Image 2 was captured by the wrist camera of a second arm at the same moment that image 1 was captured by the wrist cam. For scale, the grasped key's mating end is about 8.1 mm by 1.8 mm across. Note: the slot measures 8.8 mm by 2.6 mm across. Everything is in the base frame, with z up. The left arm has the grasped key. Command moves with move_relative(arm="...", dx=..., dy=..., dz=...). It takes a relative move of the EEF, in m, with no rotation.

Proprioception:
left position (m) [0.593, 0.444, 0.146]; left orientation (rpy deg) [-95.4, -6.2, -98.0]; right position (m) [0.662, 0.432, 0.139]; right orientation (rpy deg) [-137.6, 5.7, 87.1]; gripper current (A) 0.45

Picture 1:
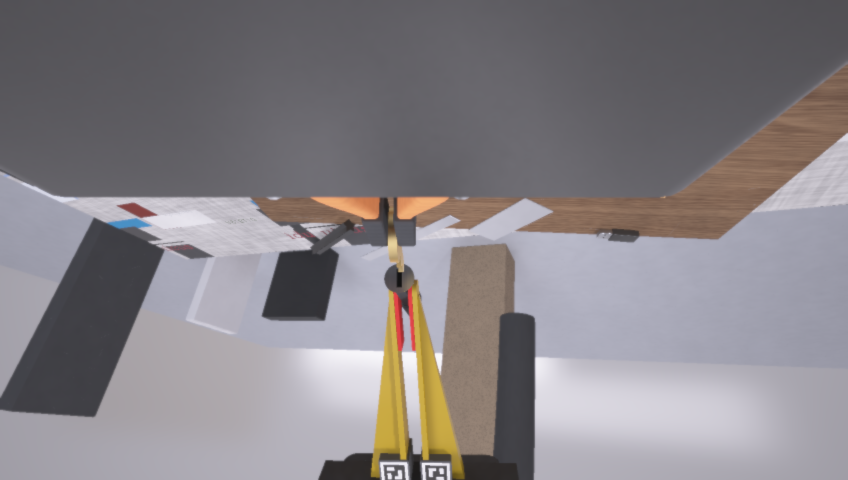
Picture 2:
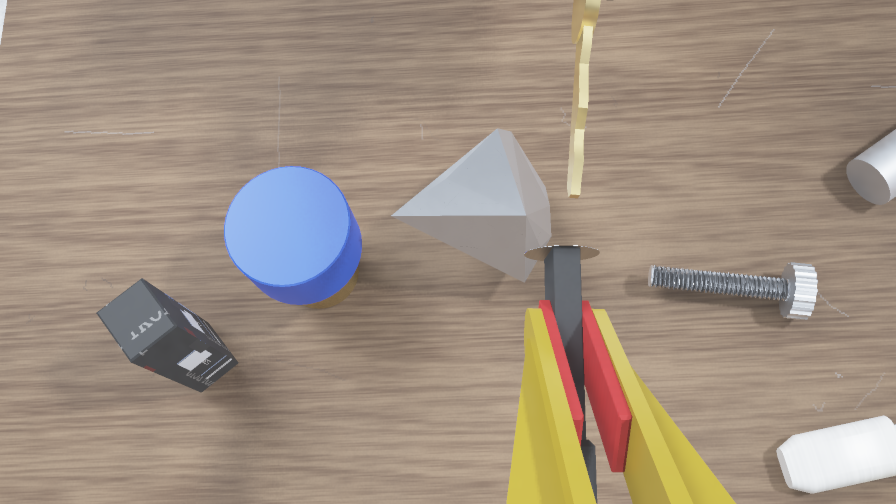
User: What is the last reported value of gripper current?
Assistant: 0.45 A

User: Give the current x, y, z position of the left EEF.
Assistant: [0.593, 0.444, 0.146]

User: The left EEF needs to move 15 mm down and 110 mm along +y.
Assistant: move_relative(arm="left", dx=0.000, dy=0.110, dz=-0.015)
